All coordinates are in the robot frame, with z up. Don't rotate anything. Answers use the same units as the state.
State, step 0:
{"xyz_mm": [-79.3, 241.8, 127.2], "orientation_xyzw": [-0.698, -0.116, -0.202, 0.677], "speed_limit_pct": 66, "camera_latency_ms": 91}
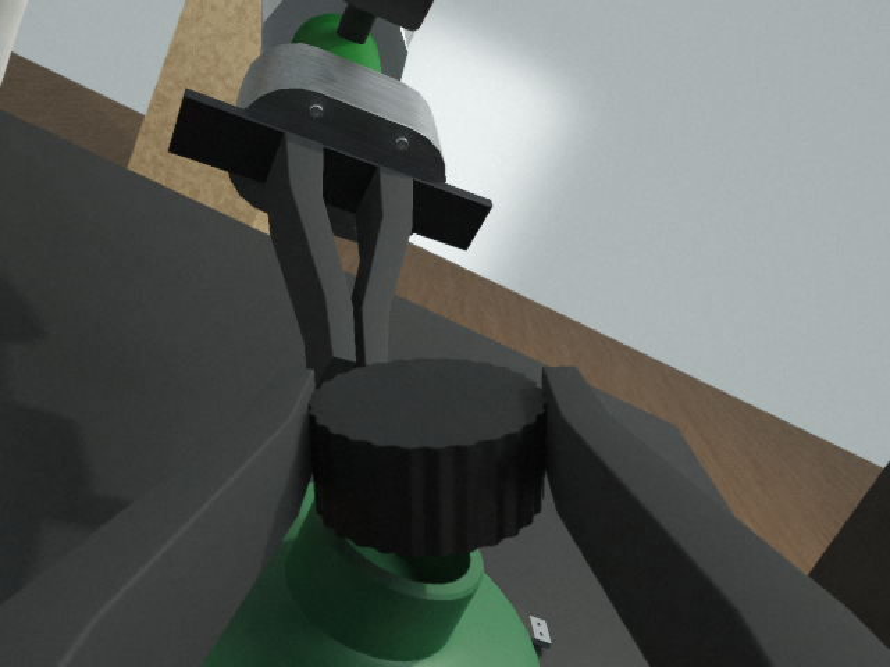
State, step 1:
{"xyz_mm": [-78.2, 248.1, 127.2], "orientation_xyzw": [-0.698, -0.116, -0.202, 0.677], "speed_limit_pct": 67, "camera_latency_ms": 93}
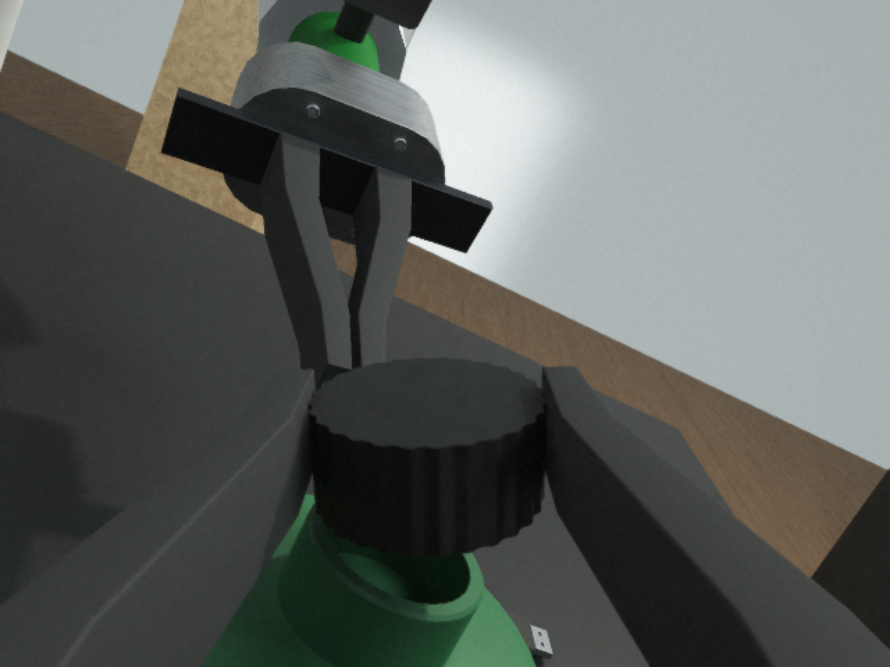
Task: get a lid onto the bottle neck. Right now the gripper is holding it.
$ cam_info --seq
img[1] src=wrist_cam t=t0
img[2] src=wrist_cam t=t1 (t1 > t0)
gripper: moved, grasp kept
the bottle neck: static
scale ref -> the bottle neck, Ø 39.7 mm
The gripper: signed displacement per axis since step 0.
[1.1, 6.3, 0.0]
